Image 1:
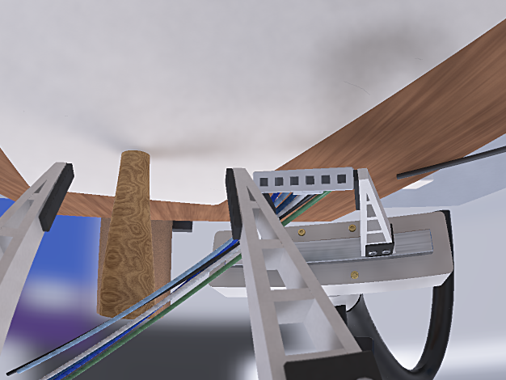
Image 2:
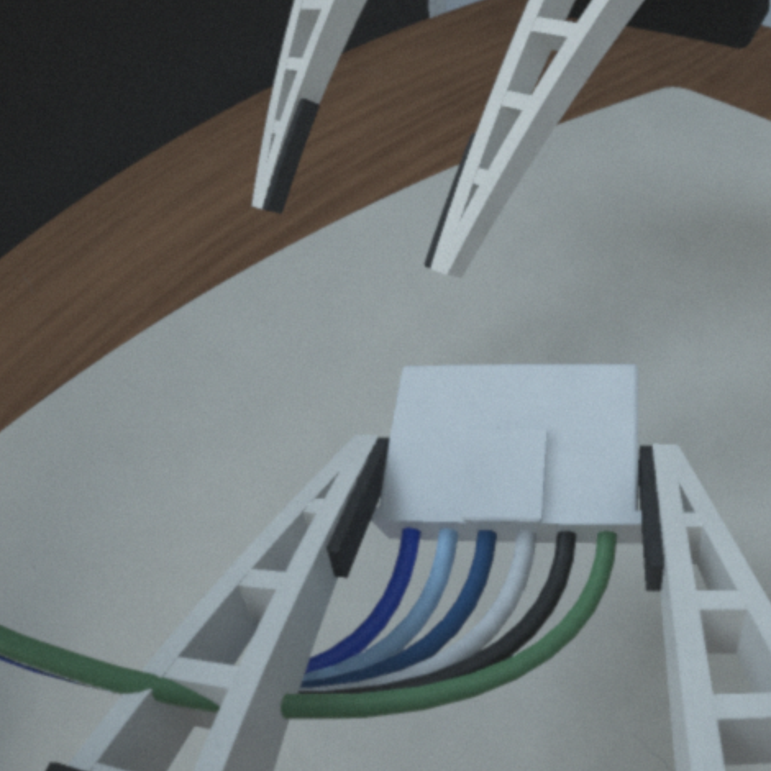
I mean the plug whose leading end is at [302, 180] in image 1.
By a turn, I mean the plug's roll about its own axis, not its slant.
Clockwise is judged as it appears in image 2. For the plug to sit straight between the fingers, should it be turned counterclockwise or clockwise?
Clockwise
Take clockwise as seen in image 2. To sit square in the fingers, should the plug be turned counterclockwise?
No
